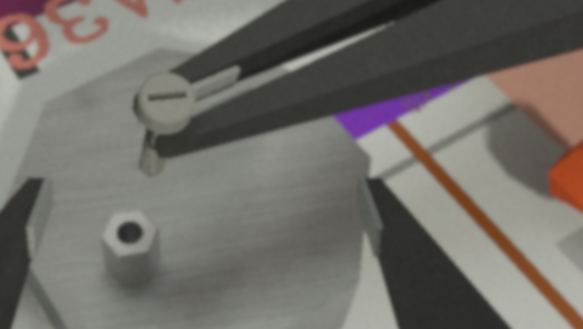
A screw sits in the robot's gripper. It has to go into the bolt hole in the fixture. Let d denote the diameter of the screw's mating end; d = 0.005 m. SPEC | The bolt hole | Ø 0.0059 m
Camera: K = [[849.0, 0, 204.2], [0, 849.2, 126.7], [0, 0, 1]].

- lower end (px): [151, 165]
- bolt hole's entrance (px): [129, 232]
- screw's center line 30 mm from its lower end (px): [167, 96]
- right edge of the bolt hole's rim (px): [143, 231]
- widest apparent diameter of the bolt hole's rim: 27 px
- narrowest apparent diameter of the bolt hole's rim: 23 px
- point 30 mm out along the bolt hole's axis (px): [121, 152]
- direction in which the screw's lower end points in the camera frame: [-0.14, 0.43, 0.89]
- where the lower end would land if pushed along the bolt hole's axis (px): [154, 223]

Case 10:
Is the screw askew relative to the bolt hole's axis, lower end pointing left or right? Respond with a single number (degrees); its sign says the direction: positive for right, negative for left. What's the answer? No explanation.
-5.9

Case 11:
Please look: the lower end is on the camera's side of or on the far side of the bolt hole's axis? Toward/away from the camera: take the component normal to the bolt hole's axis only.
far side

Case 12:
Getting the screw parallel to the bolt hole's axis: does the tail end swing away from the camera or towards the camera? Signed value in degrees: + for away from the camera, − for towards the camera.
12.2
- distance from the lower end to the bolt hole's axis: 5.8 mm
